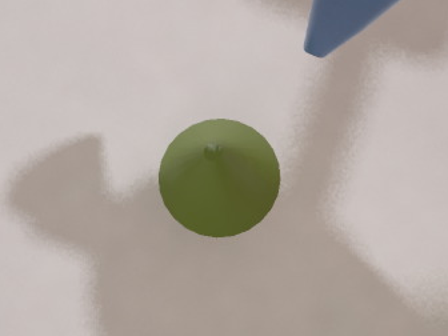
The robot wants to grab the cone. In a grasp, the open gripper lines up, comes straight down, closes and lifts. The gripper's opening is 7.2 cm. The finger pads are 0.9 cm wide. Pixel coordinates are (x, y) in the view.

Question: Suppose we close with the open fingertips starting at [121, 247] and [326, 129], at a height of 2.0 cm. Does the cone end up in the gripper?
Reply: No
